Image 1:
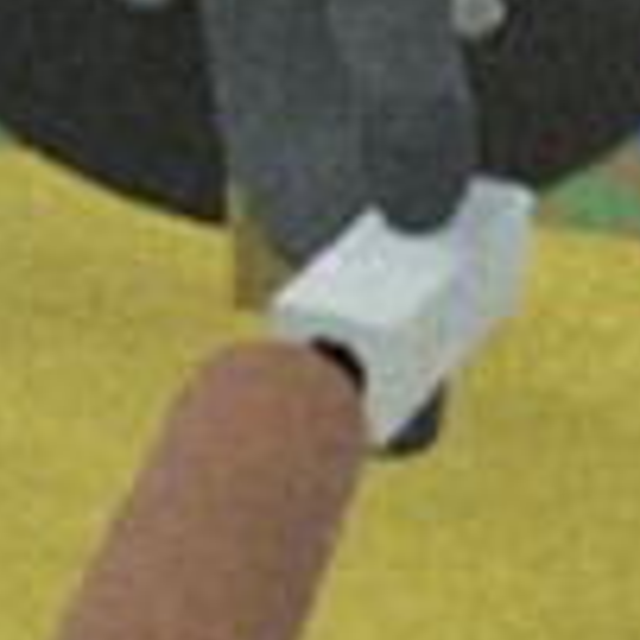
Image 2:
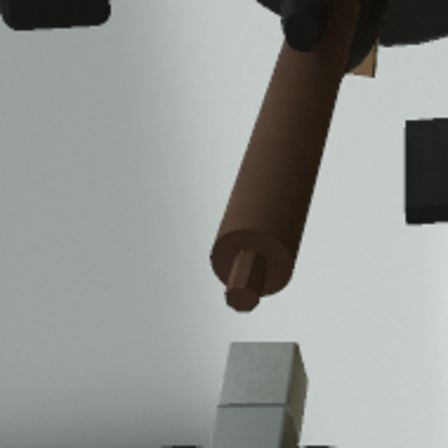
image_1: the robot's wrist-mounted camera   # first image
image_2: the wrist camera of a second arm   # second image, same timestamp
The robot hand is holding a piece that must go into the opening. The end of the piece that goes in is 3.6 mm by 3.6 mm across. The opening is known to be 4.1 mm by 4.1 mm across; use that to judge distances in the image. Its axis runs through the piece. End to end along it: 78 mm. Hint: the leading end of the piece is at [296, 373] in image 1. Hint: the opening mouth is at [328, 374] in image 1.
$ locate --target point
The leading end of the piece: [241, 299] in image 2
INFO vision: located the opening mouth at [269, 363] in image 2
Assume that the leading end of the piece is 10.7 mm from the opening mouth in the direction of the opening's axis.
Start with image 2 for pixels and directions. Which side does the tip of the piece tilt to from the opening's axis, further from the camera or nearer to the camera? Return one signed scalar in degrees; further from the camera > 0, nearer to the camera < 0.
-11
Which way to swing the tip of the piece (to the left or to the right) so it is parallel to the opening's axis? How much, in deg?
Right, 3 degrees
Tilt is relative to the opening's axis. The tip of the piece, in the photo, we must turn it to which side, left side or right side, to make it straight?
right
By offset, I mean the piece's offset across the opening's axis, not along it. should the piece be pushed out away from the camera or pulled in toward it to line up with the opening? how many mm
pulled in toward the camera, 3.3 mm
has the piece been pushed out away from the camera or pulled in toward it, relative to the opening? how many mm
pushed out away from the camera, 3.3 mm
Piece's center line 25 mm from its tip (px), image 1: [197, 602]
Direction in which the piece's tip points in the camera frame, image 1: [-0.03, -0.46, 0.89]
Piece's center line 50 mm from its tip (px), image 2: [304, 86]
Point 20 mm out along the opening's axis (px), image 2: [292, 227]
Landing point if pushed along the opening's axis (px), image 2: [226, 375]
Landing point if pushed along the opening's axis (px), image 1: [370, 299]
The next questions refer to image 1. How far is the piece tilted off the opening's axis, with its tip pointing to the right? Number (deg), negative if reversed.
-11
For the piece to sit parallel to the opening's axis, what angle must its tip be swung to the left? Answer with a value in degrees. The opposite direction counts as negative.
-11
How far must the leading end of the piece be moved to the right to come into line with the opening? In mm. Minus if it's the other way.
-2.8
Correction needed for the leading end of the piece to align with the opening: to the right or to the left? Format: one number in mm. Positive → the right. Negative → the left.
-2.8
